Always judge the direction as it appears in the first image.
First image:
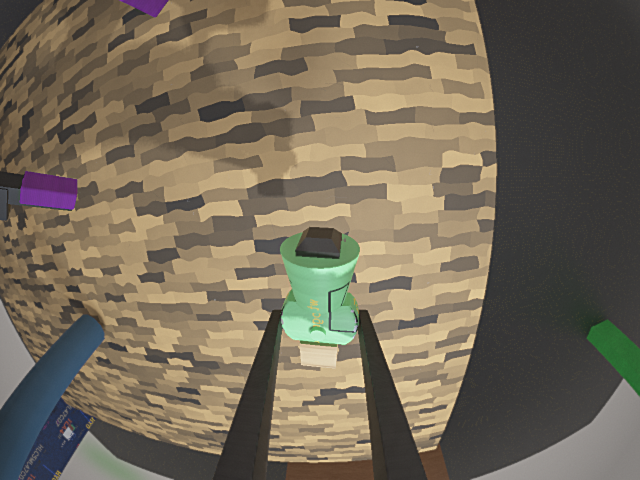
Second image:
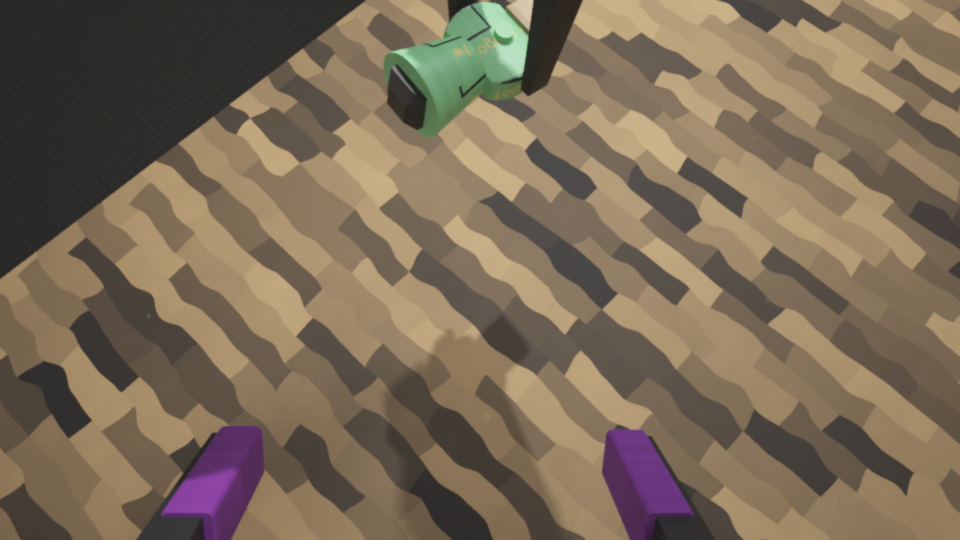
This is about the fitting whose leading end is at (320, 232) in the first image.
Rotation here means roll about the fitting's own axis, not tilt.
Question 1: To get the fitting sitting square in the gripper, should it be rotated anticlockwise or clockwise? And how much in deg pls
7 degrees anticlockwise
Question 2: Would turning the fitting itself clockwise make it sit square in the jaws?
no
